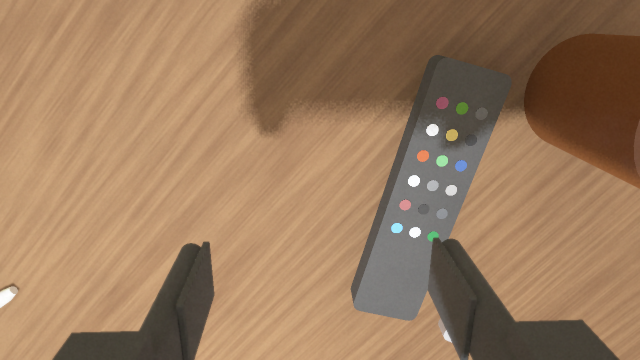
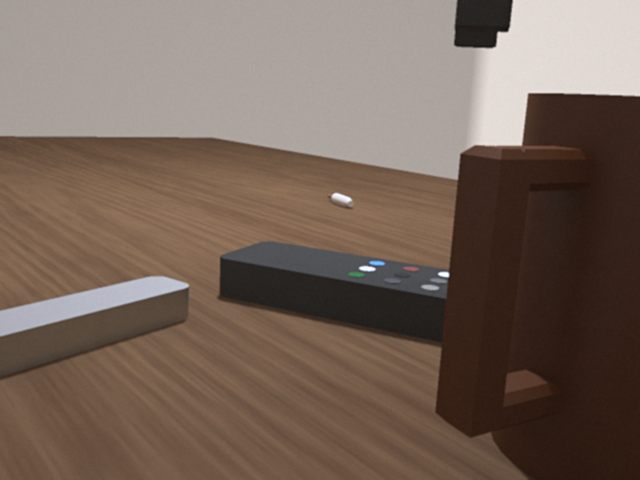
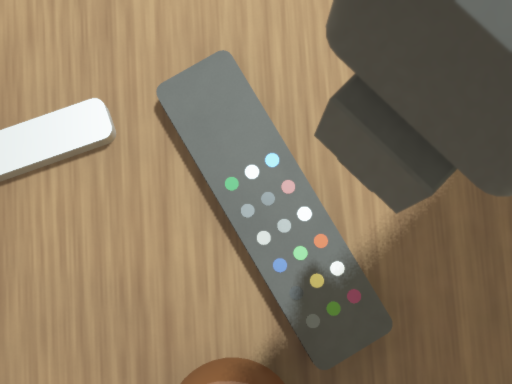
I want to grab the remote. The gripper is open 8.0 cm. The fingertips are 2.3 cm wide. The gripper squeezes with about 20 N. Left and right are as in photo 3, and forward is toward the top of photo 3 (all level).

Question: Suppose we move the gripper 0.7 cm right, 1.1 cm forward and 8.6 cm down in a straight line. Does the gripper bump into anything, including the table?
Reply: No
